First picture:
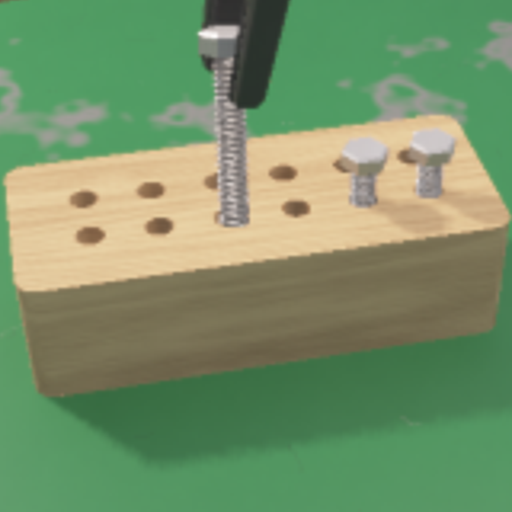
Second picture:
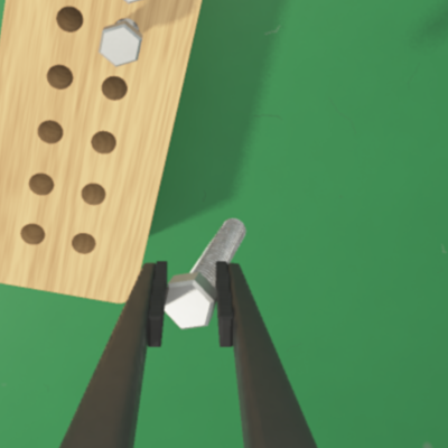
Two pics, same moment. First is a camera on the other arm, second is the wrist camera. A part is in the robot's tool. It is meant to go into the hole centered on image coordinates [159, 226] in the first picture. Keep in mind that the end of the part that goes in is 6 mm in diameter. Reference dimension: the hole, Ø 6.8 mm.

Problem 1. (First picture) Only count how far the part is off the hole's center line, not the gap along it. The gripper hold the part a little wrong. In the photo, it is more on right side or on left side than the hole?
Right side

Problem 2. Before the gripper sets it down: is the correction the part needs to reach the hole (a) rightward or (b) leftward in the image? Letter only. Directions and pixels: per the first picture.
b

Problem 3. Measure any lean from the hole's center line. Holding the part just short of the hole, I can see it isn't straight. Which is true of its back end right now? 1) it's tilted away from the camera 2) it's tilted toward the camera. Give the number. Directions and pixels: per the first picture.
1

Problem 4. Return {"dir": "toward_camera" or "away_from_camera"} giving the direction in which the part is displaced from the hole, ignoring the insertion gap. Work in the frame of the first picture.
{"dir": "toward_camera"}
